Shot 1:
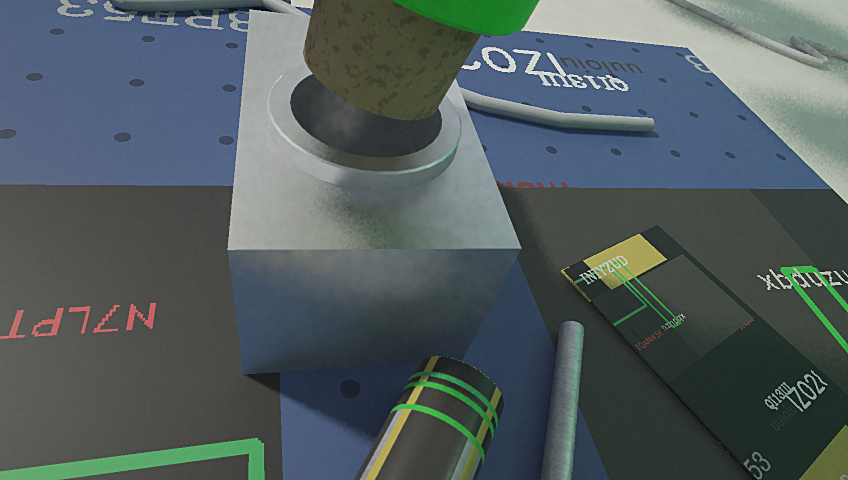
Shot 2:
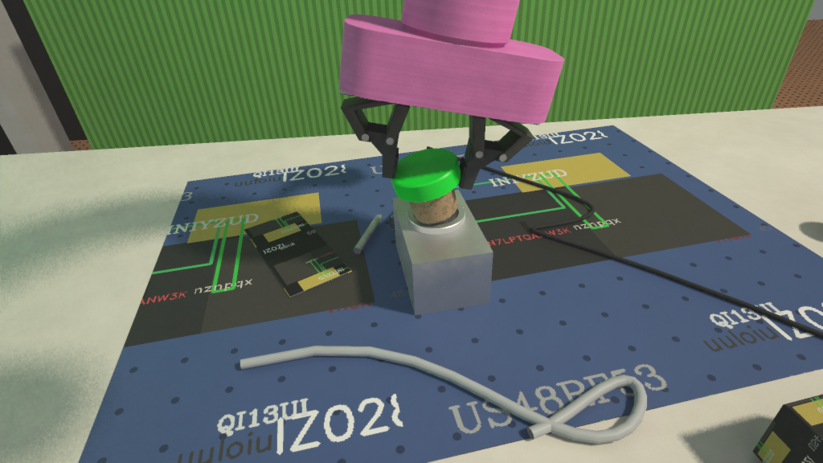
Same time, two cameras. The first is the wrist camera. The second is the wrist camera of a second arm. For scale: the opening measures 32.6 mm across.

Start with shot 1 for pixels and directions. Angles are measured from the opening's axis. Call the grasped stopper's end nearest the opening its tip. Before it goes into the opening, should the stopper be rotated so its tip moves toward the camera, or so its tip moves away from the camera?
It should be rotated so its tip moves away from the camera.
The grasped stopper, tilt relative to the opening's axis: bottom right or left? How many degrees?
left, 13 deg
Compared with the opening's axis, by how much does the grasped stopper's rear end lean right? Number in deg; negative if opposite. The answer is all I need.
13
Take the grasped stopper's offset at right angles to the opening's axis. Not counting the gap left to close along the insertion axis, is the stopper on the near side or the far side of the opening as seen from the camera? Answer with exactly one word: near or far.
far
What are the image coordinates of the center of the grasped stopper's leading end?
x=373, y=75
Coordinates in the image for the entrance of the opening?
x=368, y=108
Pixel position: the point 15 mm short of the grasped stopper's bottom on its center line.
x=400, y=8
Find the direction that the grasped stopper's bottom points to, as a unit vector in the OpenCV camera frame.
[-0.41, 0.66, 0.63]
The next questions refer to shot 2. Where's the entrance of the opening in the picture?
x=435, y=212
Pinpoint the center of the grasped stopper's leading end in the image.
x=435, y=209
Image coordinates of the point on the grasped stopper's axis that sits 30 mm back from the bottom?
x=425, y=173
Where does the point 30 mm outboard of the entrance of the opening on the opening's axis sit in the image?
x=435, y=174
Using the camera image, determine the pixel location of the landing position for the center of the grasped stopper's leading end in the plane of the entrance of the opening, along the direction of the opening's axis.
x=435, y=215
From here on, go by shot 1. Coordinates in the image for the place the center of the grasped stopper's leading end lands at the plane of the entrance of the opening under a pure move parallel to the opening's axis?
x=370, y=96
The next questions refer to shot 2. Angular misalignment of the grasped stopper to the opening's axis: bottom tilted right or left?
right
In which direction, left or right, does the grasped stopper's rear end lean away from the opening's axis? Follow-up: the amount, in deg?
left, 12 deg
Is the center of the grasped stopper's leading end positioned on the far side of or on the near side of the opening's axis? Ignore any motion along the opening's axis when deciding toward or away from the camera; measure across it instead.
near side
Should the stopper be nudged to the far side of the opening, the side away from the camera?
Yes
